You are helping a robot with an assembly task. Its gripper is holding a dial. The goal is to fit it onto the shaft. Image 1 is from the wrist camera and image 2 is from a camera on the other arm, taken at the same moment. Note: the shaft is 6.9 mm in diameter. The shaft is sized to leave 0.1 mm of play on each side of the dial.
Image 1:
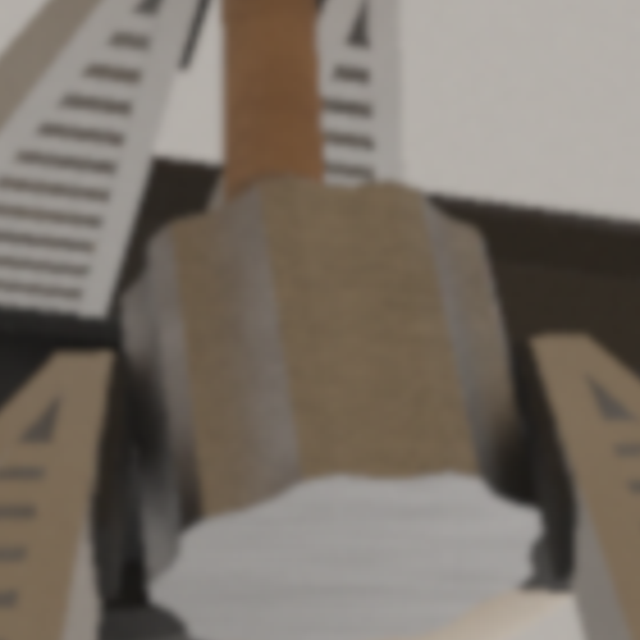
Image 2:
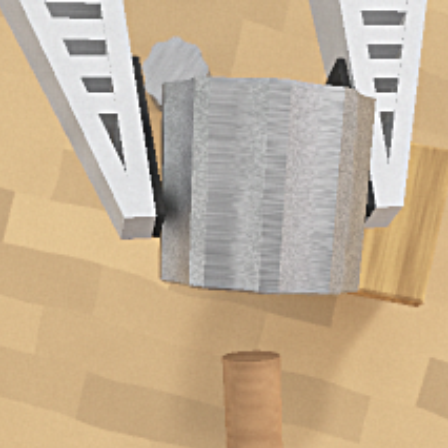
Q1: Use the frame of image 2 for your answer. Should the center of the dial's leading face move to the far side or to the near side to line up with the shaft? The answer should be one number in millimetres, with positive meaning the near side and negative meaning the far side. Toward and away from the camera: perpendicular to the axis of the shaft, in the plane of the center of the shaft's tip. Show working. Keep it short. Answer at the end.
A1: Image 2: leading end at (258, 285), shaft at (251, 356)
Image 1: leading end at (304, 286), shaft at (275, 203)
Let g be the gap along the axis, d the offset away from image 2's camera, and s the offset to the right in image 2
s ≈ 1.2 mm
In image 2 it looks 8.2 mm out along the axis: 0.98 g + 0.19 d = 8.2
In image 1 it looks 5.4 mm out along the axis: 0.8 g - 0.58 d + 0.17 s = 5.4
Solving: g = 8.0 mm, d = 2.0 mm
Answer: 2.0
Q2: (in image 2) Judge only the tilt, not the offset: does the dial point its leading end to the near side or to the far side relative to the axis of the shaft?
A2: near side
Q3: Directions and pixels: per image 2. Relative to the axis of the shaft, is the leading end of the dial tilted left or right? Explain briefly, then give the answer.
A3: Leading end at (258, 285)
20 mm back along its center line: (268, 98)
If it were straight, that would be at (252, 97)
The difference has a component of 16.2 px right
At about 9.09 px/mm, that's 16.2 / 9.09 = 1.8 mm
Its tail end leans asin(1.8 / 20) = 5° that way, so its leading end points left
Answer: left
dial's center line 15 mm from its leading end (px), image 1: (337, 489)
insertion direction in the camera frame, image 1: [-0.05, -0.86, 0.51]
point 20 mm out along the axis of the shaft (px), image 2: (244, 176)
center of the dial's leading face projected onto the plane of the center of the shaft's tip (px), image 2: (261, 352)
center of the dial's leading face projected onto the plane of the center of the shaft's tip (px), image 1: (300, 187)
